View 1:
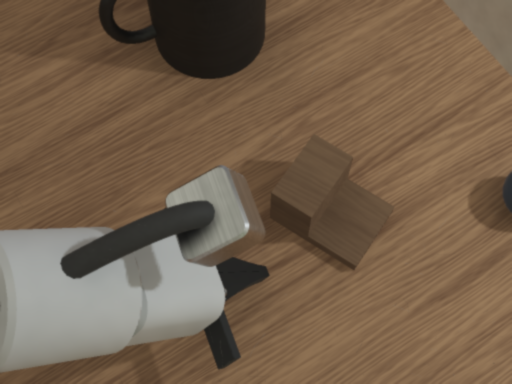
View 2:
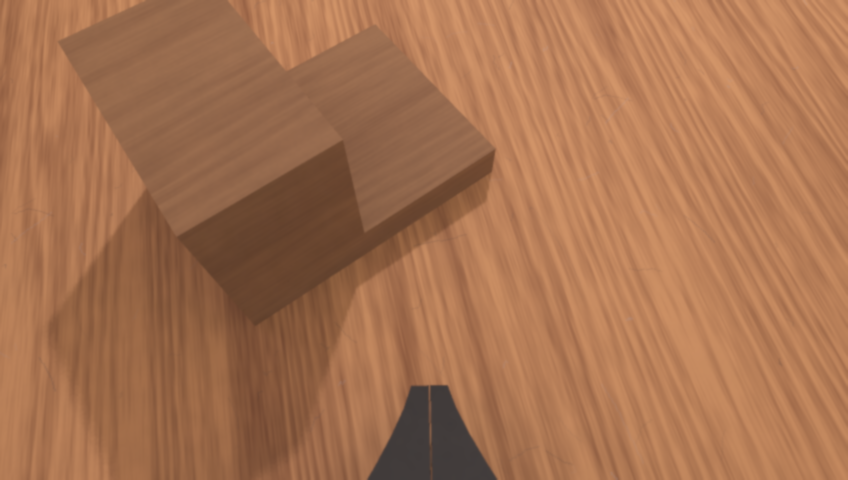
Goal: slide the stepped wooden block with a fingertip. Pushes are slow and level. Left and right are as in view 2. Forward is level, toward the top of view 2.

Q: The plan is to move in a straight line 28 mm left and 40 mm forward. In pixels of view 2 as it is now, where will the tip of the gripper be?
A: [308, 227]

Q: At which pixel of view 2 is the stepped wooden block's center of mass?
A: [266, 152]

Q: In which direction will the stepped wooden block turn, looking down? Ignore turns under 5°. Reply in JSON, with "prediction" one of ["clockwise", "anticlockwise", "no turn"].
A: {"prediction": "no turn"}

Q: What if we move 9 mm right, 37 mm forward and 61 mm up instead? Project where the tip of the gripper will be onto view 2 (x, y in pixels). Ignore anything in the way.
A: [491, 35]

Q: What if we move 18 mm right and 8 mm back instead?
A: [520, 441]
